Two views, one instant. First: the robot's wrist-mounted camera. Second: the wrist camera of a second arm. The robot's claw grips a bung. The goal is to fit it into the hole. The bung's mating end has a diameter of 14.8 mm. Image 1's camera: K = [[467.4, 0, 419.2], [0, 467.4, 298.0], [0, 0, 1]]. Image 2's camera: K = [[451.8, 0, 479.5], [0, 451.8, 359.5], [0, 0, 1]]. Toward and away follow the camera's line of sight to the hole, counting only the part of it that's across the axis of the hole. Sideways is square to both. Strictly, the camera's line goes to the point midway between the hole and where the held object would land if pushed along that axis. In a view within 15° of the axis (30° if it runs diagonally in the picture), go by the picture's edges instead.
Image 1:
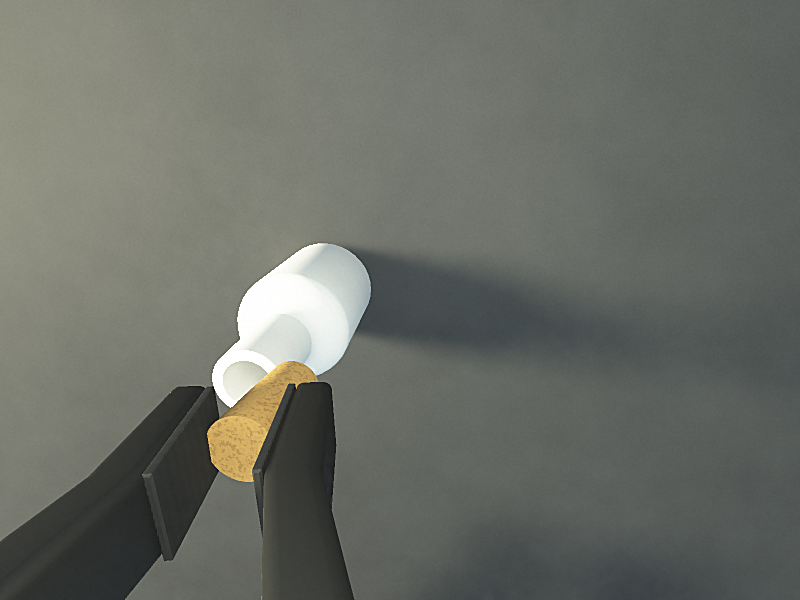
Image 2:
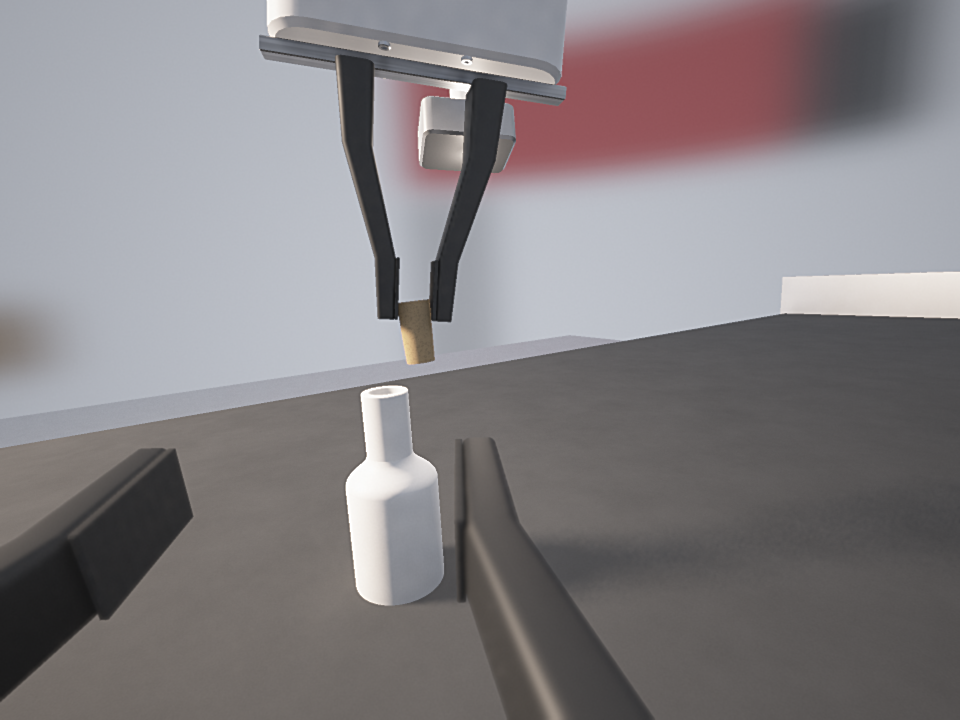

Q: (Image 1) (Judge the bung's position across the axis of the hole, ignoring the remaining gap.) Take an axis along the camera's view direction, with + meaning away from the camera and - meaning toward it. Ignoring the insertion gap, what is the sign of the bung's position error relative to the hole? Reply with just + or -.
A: -
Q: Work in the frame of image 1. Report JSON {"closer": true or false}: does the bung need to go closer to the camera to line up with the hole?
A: {"closer": false}
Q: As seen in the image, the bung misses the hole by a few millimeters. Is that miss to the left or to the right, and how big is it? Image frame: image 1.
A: To the right, 11 mm
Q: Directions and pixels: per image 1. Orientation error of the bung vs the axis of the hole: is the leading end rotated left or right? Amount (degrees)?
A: right, 4 degrees
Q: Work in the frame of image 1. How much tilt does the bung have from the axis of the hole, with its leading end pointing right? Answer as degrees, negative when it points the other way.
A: 4
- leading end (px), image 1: (294, 384)
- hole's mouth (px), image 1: (247, 383)
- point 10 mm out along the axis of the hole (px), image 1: (232, 401)
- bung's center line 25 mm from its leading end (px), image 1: (251, 437)
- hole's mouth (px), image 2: (384, 391)
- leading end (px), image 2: (421, 361)
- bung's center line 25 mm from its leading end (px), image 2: (414, 310)
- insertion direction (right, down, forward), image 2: [0.05, 0.98, 0.17]
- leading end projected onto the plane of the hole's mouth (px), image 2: (422, 384)
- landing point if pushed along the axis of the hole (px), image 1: (306, 364)
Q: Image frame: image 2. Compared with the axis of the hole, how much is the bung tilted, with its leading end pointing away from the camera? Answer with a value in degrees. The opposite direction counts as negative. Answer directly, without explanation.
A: -2
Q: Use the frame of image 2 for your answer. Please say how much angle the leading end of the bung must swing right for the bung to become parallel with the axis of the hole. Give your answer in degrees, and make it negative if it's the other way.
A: -3
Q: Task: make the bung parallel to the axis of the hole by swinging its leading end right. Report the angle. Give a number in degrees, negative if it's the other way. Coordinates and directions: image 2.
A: -3
